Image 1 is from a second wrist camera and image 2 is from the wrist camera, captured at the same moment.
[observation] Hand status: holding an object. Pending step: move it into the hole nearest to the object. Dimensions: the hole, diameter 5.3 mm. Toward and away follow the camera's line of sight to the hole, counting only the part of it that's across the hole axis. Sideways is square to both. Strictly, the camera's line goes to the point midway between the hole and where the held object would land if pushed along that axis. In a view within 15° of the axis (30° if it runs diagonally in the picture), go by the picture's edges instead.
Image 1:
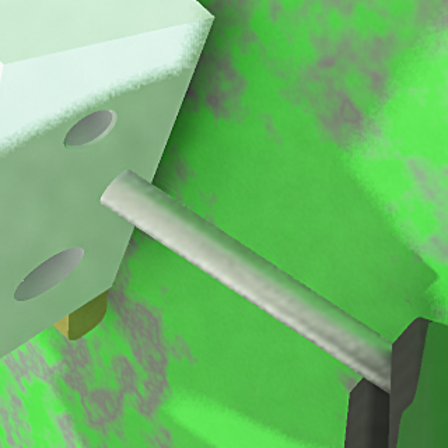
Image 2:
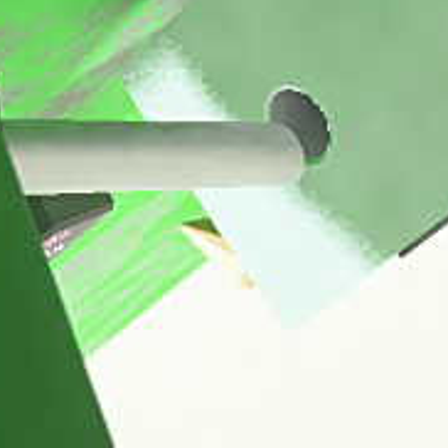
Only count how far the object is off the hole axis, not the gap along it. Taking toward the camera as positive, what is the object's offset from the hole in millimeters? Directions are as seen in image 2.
2 mm
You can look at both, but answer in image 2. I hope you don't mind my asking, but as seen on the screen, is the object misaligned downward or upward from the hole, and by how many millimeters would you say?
Downward, 1 mm
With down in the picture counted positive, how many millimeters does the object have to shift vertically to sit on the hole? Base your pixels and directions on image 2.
-1 mm
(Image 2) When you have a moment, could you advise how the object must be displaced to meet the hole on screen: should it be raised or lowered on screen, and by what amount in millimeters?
Raised, 1 mm
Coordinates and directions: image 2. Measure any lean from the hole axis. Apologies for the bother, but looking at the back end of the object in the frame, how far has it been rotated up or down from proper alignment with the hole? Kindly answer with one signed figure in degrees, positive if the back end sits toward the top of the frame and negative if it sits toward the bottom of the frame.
+15°
